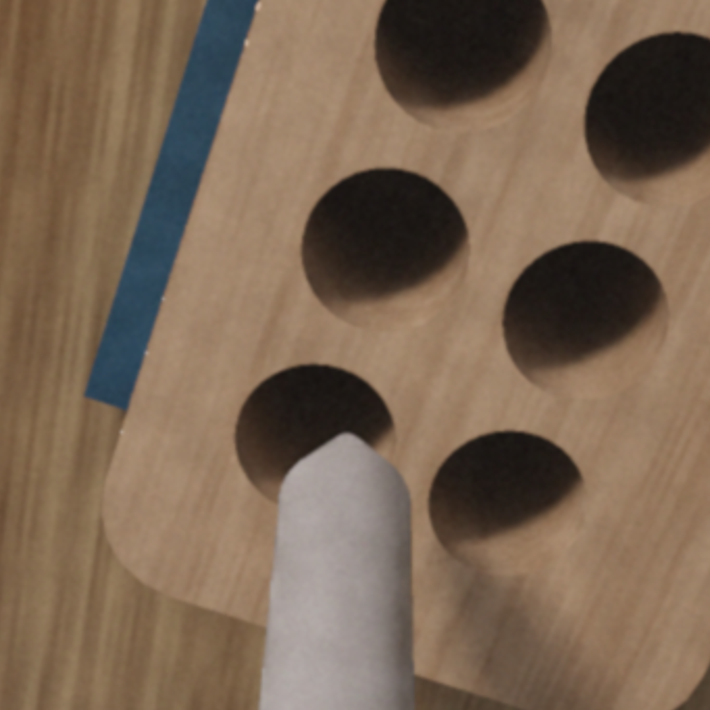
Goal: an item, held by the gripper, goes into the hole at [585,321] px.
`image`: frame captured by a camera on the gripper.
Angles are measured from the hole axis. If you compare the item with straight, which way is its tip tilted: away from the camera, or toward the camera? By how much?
Toward the camera, 6 degrees

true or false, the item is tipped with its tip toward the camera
true

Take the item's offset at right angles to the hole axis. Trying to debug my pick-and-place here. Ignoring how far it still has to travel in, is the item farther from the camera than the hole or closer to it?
Farther

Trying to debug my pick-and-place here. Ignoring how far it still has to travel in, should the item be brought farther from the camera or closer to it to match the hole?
Closer

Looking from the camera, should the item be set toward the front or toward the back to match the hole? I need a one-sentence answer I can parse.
It should be set toward the front.

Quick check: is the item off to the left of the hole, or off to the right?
It's off to the left.

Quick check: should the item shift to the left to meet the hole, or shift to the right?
It should shift to the right.

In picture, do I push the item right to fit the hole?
Yes
